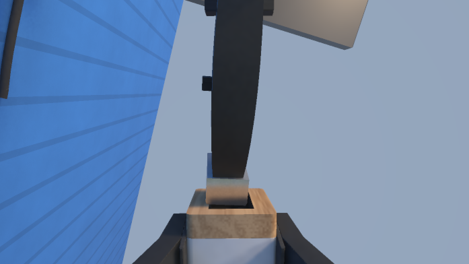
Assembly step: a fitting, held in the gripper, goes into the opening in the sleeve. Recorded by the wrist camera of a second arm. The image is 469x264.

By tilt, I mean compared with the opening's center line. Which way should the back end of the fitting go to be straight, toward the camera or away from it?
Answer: Away from the camera, by 12°.
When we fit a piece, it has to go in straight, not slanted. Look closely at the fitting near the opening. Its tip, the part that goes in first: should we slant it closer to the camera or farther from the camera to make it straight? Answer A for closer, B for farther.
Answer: A
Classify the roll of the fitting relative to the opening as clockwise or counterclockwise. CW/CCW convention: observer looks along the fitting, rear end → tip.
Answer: counterclockwise
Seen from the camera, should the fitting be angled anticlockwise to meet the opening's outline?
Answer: No
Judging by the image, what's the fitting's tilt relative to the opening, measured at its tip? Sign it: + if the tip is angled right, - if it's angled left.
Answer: -4°
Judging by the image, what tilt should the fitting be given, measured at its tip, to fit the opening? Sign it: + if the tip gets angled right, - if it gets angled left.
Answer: 4°
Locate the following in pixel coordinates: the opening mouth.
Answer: (230, 199)
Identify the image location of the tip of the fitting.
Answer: (224, 189)
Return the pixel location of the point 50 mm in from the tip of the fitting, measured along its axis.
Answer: (234, 44)
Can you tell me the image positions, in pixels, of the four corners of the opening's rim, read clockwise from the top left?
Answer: (211, 191), (248, 191), (254, 208), (208, 209)
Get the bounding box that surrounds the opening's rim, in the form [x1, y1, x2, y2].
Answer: [208, 191, 254, 209]
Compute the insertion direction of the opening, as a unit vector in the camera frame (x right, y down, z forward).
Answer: [0.00, 0.99, 0.14]
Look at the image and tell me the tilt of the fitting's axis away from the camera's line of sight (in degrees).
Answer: 66°
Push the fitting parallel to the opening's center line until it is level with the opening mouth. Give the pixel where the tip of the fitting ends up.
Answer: (224, 198)
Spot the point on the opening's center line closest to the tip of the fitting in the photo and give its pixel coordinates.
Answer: (230, 190)
